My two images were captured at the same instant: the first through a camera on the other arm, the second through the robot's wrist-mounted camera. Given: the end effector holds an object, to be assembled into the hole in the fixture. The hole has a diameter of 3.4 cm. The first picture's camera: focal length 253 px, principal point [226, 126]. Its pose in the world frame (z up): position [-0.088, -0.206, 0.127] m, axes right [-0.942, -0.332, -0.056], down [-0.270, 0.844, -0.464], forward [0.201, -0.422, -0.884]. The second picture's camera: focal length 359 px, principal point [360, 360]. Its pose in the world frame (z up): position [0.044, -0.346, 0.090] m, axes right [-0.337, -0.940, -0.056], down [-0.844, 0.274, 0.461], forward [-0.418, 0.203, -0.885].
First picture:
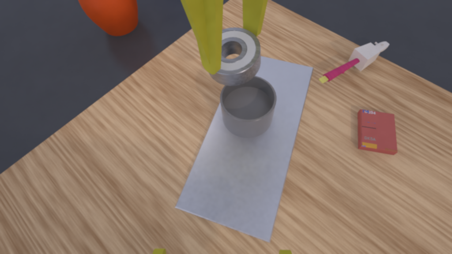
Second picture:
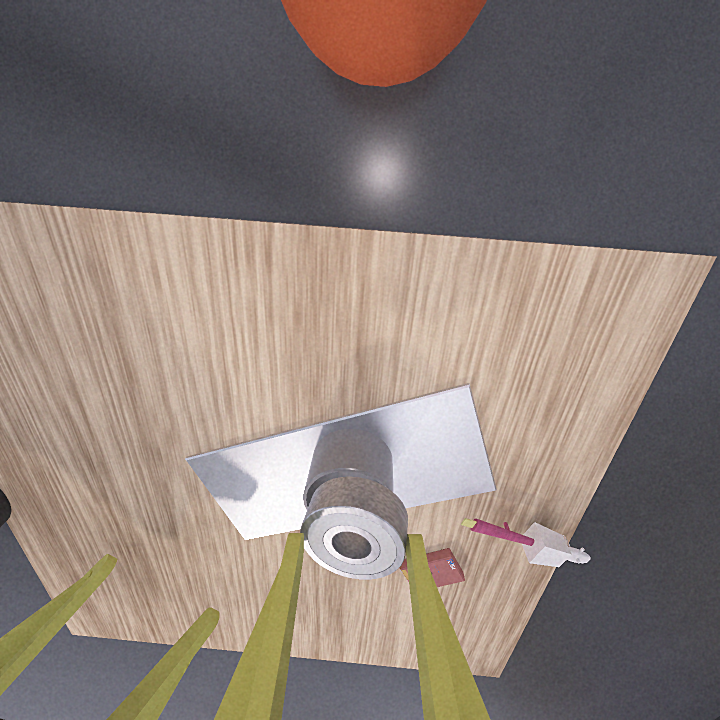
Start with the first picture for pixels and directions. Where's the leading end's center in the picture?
[233, 62]
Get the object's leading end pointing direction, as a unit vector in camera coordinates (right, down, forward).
[0.14, 0.37, 0.92]
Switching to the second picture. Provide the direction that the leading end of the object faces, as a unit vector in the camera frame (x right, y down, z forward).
[0.19, -0.45, 0.88]
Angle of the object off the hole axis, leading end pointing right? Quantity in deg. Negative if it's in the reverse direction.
7.5
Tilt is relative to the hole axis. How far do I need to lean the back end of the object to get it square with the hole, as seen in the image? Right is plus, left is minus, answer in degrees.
7.5°
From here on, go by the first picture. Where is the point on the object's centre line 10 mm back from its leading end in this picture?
[231, 51]
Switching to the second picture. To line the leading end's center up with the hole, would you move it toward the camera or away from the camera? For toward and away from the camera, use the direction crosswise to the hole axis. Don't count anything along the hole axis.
Away
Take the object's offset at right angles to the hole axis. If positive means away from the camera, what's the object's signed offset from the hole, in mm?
-15.8 mm
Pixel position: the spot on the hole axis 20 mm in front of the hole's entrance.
[343, 549]
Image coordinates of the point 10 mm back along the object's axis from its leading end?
[352, 540]
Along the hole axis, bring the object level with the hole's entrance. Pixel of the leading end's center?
[361, 474]
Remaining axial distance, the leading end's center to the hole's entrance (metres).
0.0176 m
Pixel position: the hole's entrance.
[348, 502]
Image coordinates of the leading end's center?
[358, 513]
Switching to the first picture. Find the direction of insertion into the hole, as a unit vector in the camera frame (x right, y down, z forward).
[0.06, 0.46, 0.88]
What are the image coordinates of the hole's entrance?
[248, 96]
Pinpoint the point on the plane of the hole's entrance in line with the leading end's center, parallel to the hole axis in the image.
[234, 80]
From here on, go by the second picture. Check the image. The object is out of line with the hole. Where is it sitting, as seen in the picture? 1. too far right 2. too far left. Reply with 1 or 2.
1
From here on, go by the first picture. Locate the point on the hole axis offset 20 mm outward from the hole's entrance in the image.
[248, 77]
